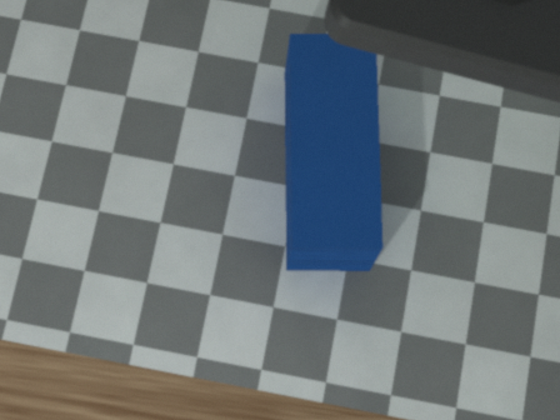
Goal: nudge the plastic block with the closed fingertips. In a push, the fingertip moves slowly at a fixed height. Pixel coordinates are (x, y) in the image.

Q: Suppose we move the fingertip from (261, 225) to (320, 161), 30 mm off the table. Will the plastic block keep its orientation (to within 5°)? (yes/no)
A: no
